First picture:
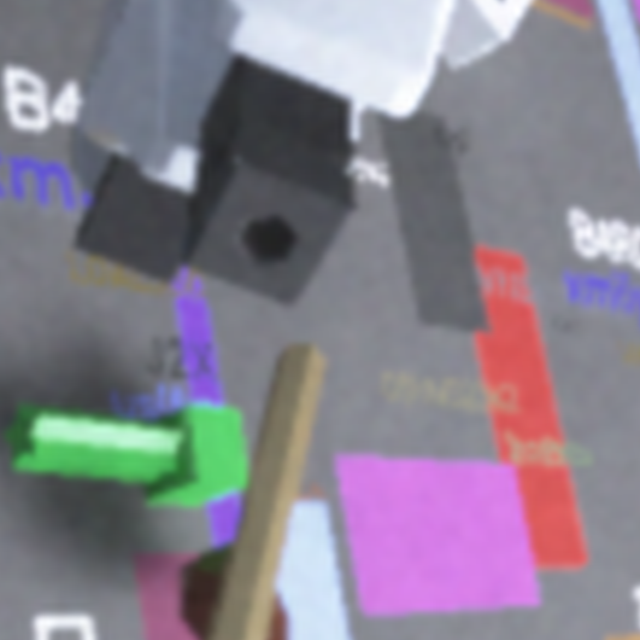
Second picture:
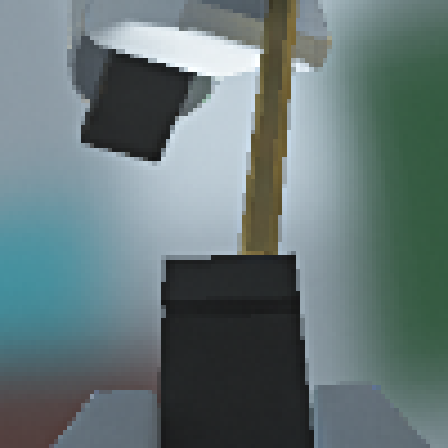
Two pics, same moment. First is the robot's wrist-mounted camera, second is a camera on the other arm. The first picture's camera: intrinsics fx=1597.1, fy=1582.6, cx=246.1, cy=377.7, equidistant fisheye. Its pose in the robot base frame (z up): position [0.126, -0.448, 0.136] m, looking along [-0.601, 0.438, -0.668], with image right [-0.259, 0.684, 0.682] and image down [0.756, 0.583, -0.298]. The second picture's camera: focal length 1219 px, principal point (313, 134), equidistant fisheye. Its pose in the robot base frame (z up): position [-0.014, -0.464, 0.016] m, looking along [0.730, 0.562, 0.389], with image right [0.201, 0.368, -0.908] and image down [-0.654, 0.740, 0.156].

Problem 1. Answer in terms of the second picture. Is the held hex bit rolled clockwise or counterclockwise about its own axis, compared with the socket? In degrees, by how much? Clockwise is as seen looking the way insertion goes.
Can't tell exactly from this view: somewhere between 10 degrees clockwise and 20 degrees counterclockwise. I'd look again from closer, or from another side.
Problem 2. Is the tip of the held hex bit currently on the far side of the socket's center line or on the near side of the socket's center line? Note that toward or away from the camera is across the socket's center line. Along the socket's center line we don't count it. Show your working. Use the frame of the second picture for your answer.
The second picture: tip at (257, 263), socket at (230, 297)
The first picture: tip at (302, 357), socket at (267, 240)
Let g be the gap along the axis, d the offset away from the second picture's camera, and s the offset to the right in the second picture
s ≈ 2.4 mm
In the second picture it looks 2.9 mm out along the axis: 0.68 g - 0.73 d + 0.01 s = 2.9
In the first picture it looks 3.0 mm across the axis (right is positive): 0.92 d - 0.38 s = 3.0
Solving: g = 8.8 mm, d = 4.3 mm
=> far side
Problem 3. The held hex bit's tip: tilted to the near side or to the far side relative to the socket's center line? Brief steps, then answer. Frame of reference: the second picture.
Tip at (257, 263)
30 mm back along its center line: (277, 56)
If it were straight, that would be at (246, 78)
The difference has a component of 22.1 px to the near side
At about 7.88 px/mm, that's 22.1 / 7.88 = 2.8 mm
Its tail end leans asin(2.8 / 30) = 5° that way, so its tip points to the far side
=> far side
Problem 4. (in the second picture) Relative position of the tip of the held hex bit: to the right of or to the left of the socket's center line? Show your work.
Tip at (257, 263), socket at (230, 297)
Gap along the axis ≈ 8.8 mm
Pushed straight in, it lands at (261, 333)
Its miss has a component of 29.5 px right
Scale that way ≈ 12.26 px/mm
Offset = 29.5 / 12.26 = 2.4 mm
=> right
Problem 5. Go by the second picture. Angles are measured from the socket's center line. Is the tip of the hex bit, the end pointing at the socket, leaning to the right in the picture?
No
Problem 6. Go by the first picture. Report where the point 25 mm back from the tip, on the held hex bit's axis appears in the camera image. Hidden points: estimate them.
(237, 632)
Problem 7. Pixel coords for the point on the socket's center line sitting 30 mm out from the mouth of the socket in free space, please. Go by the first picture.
(248, 526)
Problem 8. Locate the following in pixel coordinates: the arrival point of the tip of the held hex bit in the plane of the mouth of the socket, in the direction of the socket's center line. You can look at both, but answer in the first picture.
(304, 284)
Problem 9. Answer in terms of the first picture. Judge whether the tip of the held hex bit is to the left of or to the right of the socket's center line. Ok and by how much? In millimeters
right, 2.9 mm
